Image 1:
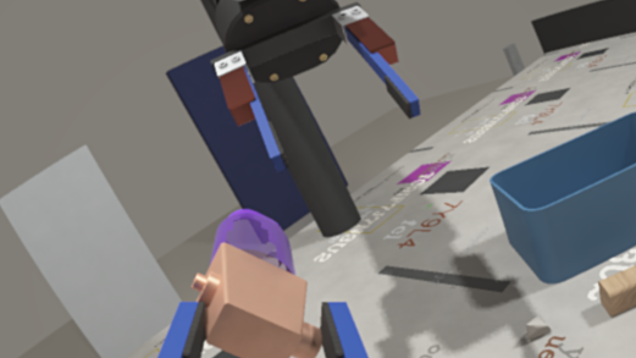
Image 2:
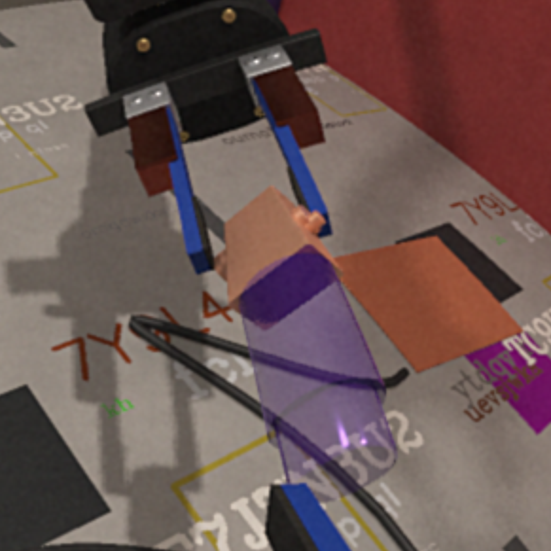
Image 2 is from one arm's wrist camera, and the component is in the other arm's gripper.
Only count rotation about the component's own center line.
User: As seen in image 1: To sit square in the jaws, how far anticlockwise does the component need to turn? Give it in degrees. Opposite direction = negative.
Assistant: 26.6
